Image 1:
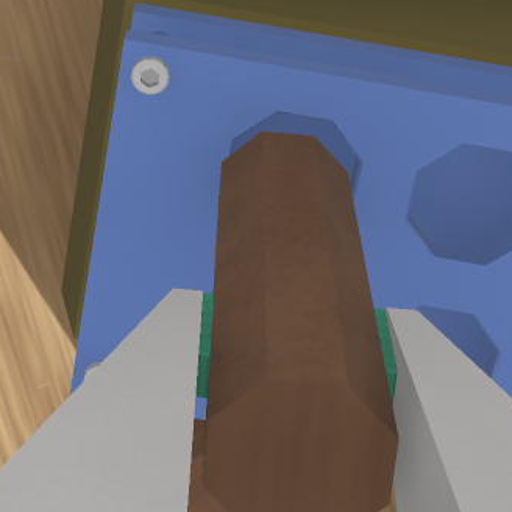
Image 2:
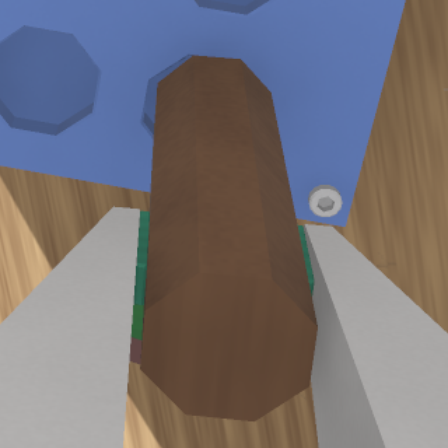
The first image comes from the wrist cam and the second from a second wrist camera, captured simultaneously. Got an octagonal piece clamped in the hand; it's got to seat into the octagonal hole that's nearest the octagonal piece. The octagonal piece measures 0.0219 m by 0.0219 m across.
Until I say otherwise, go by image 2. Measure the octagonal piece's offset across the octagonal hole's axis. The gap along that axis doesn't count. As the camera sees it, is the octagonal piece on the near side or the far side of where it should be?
the near side
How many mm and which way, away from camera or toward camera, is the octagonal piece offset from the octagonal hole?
1.7 mm toward the camera.
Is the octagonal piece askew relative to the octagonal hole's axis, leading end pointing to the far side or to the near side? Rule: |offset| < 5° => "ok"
ok
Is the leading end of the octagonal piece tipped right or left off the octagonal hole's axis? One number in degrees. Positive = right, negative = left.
0.0
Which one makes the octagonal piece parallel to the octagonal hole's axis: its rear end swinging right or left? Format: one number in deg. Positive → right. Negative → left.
0.0
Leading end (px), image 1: (282,190)
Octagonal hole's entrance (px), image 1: (292,175)
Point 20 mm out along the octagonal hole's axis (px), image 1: (296,231)
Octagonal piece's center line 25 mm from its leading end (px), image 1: (286,265)
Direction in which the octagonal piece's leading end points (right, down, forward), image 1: [0.08, -0.29, 0.95]
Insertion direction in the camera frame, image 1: [0.08, -0.29, 0.95]
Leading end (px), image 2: (212,109)
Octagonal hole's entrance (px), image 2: (202,111)
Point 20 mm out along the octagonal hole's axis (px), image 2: (204,162)
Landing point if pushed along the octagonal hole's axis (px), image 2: (211,103)
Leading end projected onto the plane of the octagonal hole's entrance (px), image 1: (281,184)
